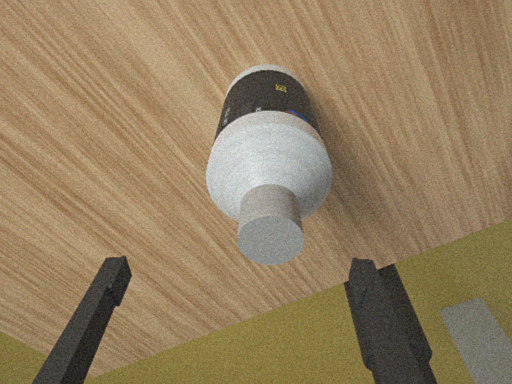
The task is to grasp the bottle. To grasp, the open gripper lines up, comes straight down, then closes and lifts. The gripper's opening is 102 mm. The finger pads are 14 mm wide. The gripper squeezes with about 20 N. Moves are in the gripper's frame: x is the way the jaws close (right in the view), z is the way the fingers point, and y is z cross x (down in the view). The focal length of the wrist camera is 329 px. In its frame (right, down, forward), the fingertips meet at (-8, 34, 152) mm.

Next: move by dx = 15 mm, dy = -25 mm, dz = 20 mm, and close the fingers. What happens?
It's held firmly, and lifts cleanly.
